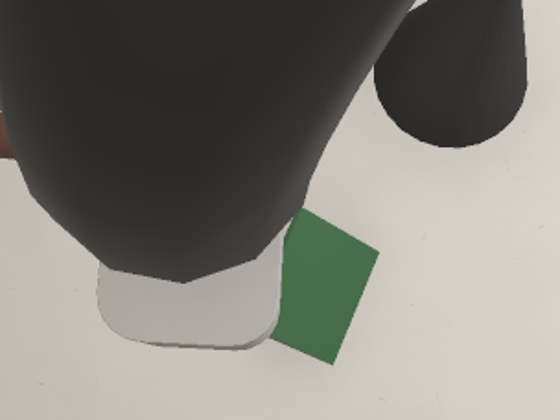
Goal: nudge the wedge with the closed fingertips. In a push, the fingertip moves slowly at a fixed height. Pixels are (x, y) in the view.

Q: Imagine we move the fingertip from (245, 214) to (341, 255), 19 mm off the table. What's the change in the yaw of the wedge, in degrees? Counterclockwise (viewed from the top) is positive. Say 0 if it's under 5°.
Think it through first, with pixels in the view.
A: In the view, it goes mostly right.
The center of mass is at (303, 283).
The push's line passes above the center of mass.
Pushing right, above the center of mass, turns it clockwise.
Answer: -42
